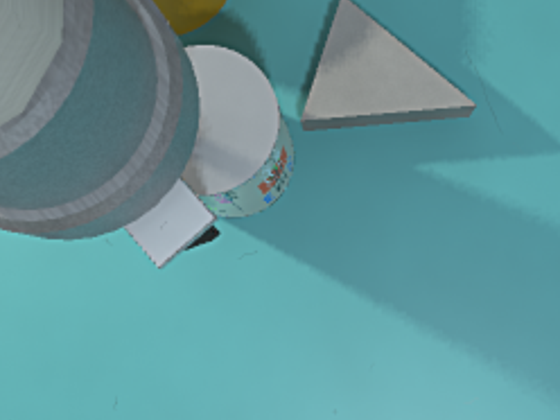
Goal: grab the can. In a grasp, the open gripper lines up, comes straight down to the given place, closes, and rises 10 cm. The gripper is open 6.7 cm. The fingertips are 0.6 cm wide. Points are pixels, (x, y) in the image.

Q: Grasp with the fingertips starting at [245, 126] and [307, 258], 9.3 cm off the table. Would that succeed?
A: No.
